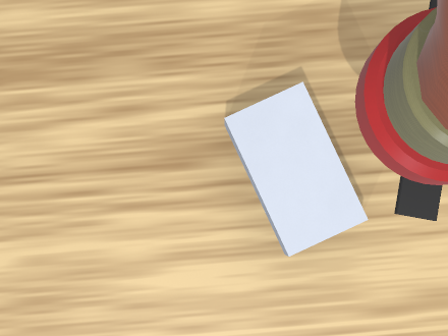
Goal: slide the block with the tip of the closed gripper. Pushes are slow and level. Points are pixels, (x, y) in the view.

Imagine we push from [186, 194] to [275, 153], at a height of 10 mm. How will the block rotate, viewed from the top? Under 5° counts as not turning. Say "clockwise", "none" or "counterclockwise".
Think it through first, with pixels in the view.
In the view, it goes mostly right.
The center of mass is at [293, 170].
The push's line passes above the center of mass.
Pushing right, above the center of mass, turns it clockwise.
Answer: clockwise
